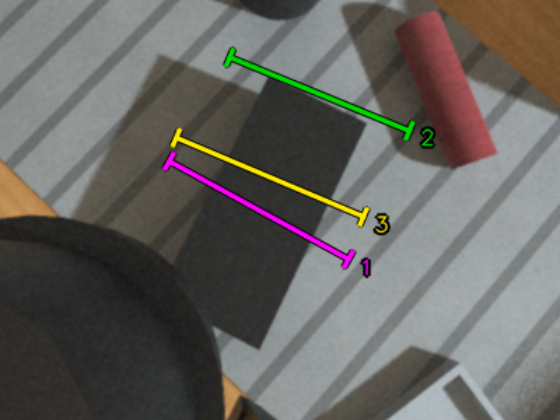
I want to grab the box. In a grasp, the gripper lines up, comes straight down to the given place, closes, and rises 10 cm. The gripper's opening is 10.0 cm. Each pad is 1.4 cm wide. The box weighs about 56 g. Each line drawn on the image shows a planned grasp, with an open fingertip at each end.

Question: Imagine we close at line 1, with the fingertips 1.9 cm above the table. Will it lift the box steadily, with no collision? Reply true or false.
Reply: true
